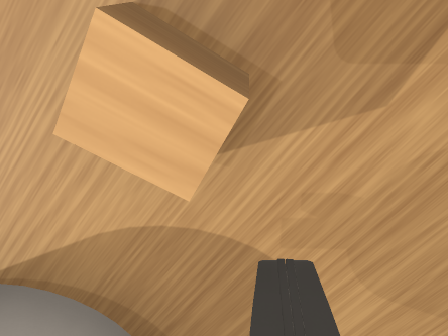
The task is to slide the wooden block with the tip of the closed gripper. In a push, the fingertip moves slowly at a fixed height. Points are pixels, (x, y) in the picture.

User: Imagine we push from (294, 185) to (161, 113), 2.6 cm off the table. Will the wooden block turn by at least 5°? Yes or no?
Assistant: No

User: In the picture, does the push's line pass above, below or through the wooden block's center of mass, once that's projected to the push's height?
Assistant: Through it

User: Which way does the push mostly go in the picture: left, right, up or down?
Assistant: left
